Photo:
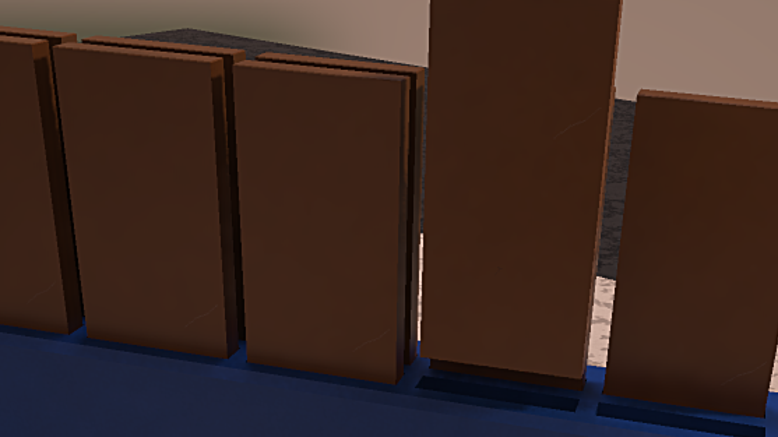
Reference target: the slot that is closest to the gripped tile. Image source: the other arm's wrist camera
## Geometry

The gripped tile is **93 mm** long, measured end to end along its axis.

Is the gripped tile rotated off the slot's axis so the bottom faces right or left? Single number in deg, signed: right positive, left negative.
0
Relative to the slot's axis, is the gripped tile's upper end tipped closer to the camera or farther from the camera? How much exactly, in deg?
0°
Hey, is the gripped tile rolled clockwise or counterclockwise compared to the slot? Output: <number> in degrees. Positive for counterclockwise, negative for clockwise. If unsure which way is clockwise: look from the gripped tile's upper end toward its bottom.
1
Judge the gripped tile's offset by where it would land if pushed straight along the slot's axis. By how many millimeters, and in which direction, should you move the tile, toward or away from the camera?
1.0 mm away from the camera
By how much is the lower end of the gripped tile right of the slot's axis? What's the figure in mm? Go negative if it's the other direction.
0.6
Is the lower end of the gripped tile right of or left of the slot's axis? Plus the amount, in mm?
0.6 mm right
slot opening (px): (497, 393)
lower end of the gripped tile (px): (502, 363)
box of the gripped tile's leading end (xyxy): [419, 346, 584, 380]
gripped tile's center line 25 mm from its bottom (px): (510, 232)
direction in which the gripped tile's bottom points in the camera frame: [-0.05, 0.89, 0.45]
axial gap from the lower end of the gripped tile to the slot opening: 6.8 mm
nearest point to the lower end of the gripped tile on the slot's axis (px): (499, 360)
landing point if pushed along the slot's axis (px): (499, 396)
